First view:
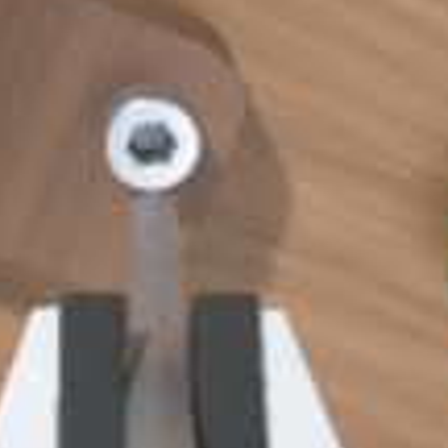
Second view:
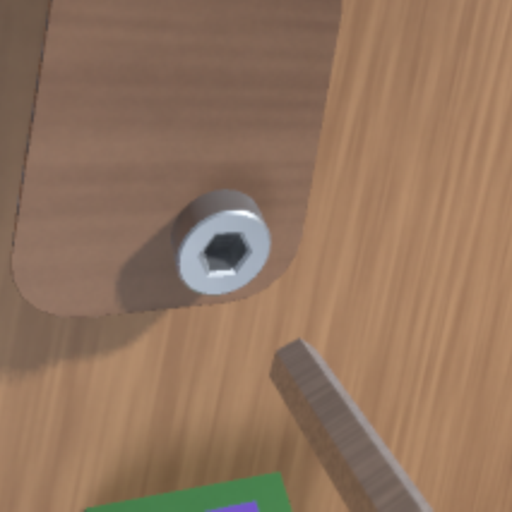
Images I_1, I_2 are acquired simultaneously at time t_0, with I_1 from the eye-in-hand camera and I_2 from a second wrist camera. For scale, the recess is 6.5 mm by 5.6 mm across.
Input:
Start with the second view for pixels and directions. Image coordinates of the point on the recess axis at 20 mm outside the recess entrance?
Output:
x=252, y=331
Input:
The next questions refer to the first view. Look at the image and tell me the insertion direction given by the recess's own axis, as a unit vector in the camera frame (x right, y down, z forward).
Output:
[-0.03, -0.46, 0.88]
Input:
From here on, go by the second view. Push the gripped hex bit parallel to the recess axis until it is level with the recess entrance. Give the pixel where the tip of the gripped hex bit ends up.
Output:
x=242, y=237
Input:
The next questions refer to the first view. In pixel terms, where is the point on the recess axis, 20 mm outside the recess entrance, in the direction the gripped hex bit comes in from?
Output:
x=161, y=200
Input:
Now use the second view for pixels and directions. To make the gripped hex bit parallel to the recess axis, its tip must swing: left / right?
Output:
right
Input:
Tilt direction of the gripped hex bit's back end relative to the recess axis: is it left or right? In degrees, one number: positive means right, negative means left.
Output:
+6
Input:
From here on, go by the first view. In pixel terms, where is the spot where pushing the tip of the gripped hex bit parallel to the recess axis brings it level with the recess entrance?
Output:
x=141, y=126
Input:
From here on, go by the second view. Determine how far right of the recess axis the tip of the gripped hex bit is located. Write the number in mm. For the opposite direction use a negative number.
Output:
+3
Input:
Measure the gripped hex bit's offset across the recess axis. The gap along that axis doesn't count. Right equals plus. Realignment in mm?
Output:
-3 mm
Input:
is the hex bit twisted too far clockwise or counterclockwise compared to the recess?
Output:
counterclockwise
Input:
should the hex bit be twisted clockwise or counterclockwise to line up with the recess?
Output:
clockwise
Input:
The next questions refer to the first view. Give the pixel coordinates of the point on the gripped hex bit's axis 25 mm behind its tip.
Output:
x=156, y=282
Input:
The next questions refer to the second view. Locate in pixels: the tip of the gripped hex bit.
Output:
x=291, y=360
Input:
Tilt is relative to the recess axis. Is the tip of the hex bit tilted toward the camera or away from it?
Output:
away
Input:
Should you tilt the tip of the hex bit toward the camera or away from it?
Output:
toward
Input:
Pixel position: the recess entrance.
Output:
x=225, y=254
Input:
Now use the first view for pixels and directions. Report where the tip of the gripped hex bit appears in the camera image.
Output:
x=154, y=211
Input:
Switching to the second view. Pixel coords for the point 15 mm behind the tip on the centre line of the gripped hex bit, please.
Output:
x=340, y=435
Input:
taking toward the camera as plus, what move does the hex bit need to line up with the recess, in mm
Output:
-1 mm
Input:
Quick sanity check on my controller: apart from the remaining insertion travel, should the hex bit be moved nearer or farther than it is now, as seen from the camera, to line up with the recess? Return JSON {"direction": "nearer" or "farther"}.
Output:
{"direction": "farther"}
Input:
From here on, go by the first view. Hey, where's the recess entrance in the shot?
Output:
x=152, y=146
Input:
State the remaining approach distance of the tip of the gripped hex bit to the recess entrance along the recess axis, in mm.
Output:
31 mm
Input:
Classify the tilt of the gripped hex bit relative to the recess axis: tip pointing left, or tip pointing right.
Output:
right
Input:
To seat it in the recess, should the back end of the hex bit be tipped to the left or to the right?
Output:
right
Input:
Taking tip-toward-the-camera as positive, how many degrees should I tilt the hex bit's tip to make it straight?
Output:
6 degrees
